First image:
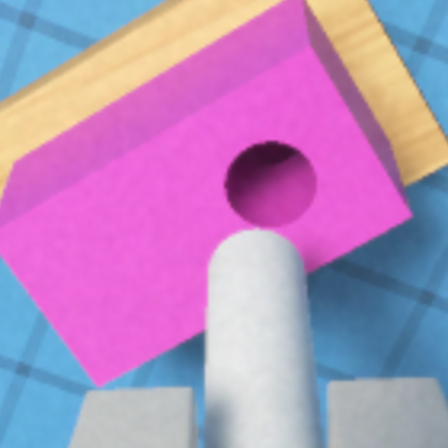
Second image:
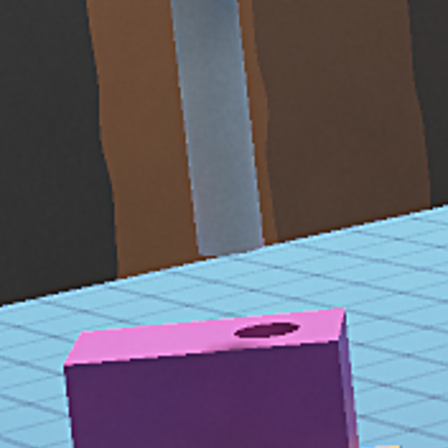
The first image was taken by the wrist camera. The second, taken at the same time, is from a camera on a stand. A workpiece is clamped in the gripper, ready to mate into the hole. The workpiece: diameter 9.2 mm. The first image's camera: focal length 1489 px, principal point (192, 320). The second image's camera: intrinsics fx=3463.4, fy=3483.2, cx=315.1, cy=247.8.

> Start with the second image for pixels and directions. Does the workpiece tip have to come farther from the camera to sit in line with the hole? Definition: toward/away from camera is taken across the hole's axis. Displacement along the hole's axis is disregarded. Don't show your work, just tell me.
Yes
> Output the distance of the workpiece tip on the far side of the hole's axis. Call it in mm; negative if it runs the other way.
-2.3
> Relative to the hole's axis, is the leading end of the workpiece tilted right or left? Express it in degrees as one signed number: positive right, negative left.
0
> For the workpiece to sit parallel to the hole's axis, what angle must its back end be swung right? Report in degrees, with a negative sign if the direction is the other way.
0
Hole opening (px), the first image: (270, 185)
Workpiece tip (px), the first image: (256, 274)
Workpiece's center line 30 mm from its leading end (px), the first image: (263, 435)
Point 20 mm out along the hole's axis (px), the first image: (276, 265)
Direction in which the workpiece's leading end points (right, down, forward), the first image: [0.02, -0.44, 0.90]
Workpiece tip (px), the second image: (231, 248)
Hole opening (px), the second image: (267, 330)
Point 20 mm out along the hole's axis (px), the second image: (252, 191)
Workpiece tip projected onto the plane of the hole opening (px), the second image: (240, 336)
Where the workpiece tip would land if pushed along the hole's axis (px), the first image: (254, 223)
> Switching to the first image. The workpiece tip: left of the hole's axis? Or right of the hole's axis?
Left
